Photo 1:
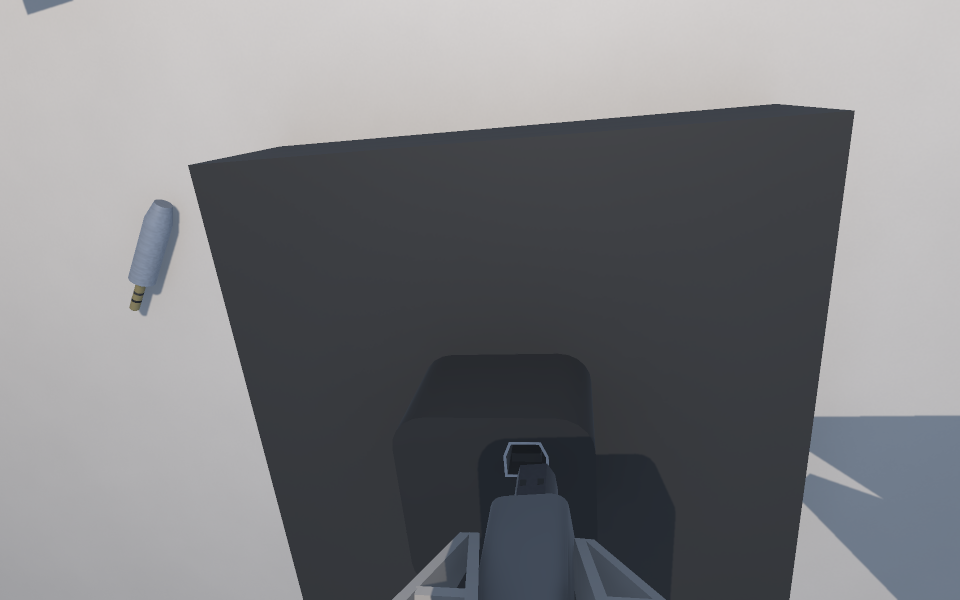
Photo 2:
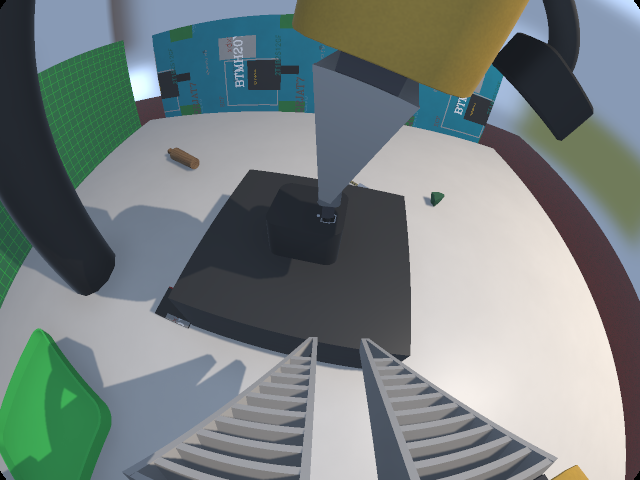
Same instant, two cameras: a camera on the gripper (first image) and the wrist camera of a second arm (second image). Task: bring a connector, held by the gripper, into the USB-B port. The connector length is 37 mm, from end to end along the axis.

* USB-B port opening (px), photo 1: (526, 459)
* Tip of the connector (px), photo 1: (536, 477)
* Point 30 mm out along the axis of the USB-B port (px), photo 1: (512, 569)
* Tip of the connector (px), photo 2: (327, 214)
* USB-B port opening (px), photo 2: (328, 217)
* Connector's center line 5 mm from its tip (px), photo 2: (328, 208)
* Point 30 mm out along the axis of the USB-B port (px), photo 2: (333, 179)
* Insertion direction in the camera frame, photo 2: [-0.07, 0.66, 0.75]
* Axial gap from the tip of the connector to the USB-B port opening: 0.0052 m
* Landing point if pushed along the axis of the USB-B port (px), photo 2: (327, 220)
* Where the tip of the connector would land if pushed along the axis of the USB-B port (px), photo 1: (538, 462)
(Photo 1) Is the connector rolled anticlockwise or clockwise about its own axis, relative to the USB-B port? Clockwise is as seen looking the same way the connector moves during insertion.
Anticlockwise
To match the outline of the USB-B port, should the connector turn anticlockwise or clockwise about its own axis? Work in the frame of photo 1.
Clockwise
